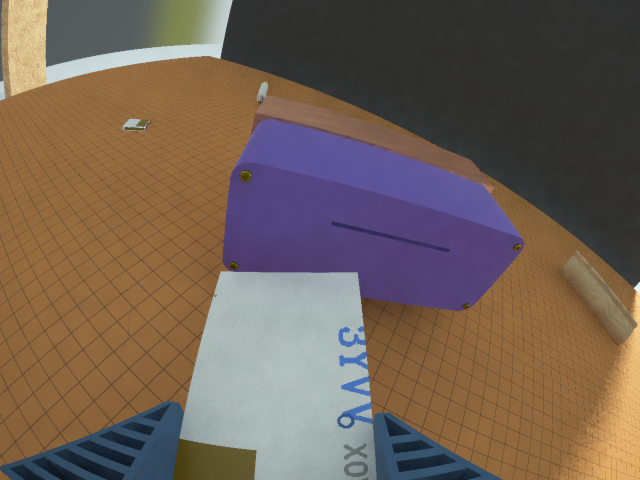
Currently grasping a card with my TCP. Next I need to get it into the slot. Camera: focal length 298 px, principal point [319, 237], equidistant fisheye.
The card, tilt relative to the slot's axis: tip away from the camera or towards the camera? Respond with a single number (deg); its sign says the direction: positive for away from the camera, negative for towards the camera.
0
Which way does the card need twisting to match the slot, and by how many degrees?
Clockwise, 16°
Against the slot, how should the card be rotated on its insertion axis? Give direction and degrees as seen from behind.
Clockwise 16°
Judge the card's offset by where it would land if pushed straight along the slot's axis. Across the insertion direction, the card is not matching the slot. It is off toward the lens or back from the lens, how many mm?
Back from the lens, 2.4 mm.
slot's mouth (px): [395, 238]
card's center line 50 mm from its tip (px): [276, 399]
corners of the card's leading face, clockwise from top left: [224, 271], [353, 272], [353, 273], [224, 272]
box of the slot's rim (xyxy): [331, 221, 449, 252]
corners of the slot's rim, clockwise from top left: [333, 221], [449, 249], [447, 252], [331, 225]
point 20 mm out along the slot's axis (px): [405, 274]
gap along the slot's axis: 12.1 mm
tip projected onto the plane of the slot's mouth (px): [289, 251]
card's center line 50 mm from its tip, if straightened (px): [276, 399]
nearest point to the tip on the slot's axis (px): [401, 259]
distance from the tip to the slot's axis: 44.0 mm
